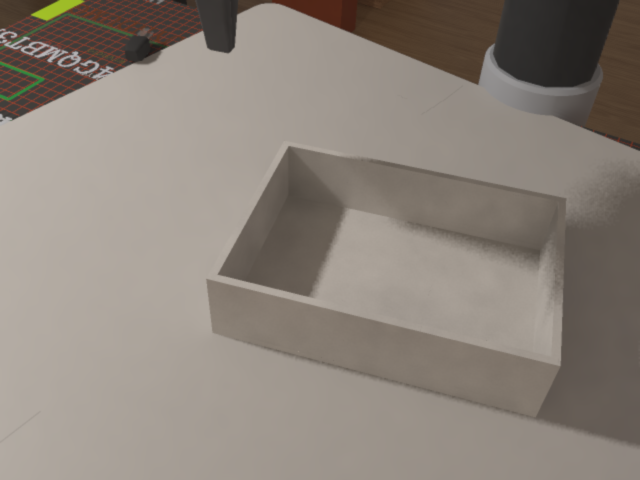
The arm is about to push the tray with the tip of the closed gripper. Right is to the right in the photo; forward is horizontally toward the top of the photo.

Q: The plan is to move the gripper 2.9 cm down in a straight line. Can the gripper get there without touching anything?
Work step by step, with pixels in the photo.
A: Path of the gripper's tip: (221, 49) to (224, 98)
Height above the table: 10.3 cm to 7.4 cm
Nothing is in the way.
Answer: Yes
